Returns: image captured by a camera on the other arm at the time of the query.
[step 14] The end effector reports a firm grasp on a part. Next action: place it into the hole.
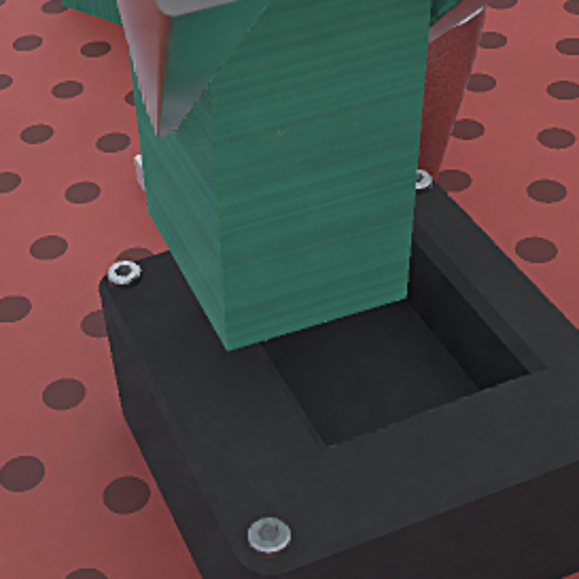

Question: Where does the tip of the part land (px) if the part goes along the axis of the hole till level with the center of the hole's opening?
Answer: x=272, y=318

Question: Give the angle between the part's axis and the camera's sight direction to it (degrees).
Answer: 52°

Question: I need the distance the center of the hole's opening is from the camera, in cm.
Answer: 21.0 cm

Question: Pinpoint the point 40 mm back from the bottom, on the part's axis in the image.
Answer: x=264, y=44

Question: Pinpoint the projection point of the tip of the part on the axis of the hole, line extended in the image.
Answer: x=366, y=251

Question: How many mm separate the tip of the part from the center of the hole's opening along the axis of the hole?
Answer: 14.8 mm

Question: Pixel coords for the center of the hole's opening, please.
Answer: x=364, y=314

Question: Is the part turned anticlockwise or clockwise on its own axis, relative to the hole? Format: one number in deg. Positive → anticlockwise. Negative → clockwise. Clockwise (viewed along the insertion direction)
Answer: -2

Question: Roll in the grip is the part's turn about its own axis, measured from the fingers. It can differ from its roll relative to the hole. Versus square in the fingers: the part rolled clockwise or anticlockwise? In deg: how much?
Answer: Clockwise, 2°

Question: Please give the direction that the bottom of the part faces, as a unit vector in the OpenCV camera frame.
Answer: [0.08, 0.70, 0.71]

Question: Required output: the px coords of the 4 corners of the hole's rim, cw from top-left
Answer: x=216, y=269, x=396, y=211, x=531, y=365, x=326, y=439

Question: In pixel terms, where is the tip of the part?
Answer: x=269, y=256

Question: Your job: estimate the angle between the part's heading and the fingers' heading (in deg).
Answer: 31°

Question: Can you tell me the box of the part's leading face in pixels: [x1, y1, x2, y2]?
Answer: [154, 176, 398, 350]

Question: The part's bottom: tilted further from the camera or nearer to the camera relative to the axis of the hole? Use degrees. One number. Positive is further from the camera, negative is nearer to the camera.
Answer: -1
